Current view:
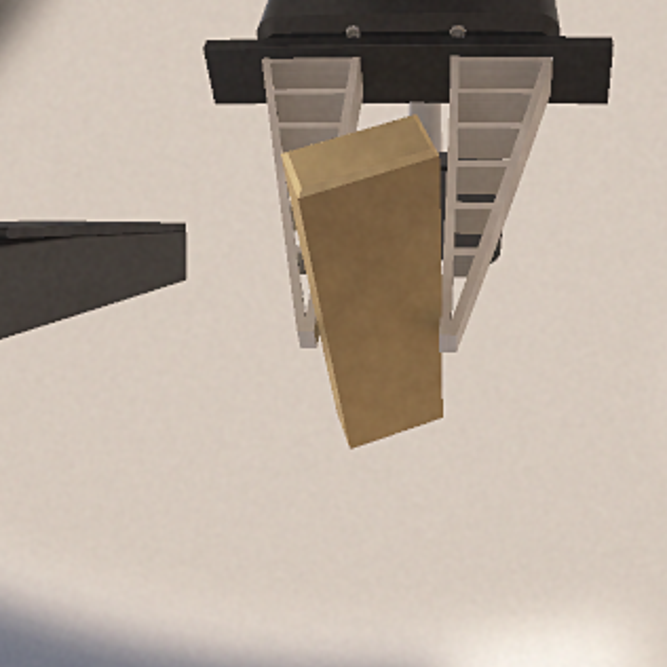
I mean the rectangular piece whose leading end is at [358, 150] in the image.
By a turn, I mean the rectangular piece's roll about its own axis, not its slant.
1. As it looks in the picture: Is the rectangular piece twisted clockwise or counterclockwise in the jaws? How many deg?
counterclockwise, 23.6°
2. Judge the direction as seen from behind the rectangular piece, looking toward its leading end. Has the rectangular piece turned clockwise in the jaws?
yes
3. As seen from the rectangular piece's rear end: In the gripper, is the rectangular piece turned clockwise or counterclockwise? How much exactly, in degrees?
clockwise, 23.6°
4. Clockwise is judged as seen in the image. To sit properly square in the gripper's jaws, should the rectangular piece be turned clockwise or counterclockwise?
clockwise
